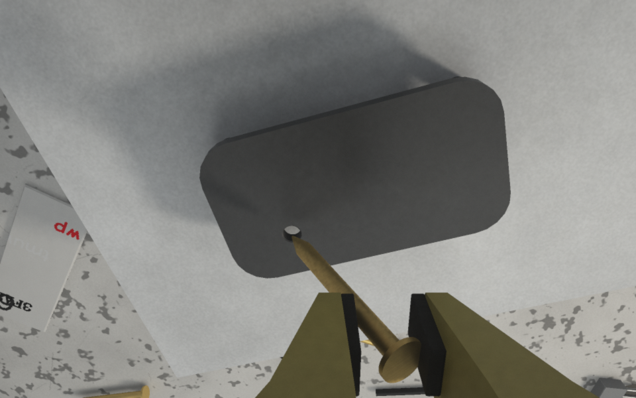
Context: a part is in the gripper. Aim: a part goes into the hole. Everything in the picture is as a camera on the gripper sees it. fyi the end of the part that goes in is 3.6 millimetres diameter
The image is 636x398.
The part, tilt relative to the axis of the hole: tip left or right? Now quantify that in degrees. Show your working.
Tip at [292, 236]
30 mm back along its center line: [367, 321]
If it were straight, that would be at [283, 336]
The difference has a component of 83.7 px right
At about 5.96 px/mm, that's 83.7 / 5.96 = 14.0 mm
Its tail end leans asin(14.0 / 30) = 28° that way, so its tip points left
Answer: 28° left
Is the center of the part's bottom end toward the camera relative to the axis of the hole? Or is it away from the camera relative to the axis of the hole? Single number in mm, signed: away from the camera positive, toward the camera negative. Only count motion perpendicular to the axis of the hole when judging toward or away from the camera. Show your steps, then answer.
Tip at [292, 236], hole at [291, 234]
Gap along the axis ≈ 4.5 mm
Pushed straight in, it lands at [293, 226]
Its miss has a component of 8.1 px toward the camera
Scale that way ≈ 3.65 px/mm
Offset = 8.1 / 3.65 = 2.2 mm
Answer: -2.2
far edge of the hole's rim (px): [291, 241]
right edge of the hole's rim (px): [300, 234]
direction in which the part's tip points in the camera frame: [-0.47, -0.42, 0.78]
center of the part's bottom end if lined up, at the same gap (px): [290, 244]
